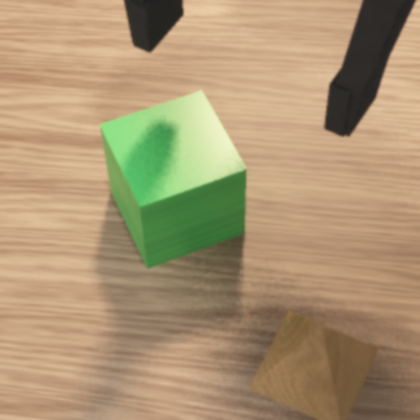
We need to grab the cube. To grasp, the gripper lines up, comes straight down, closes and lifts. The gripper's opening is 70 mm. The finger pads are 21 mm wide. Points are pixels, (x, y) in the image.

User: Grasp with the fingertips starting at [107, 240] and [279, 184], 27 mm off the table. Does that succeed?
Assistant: Yes
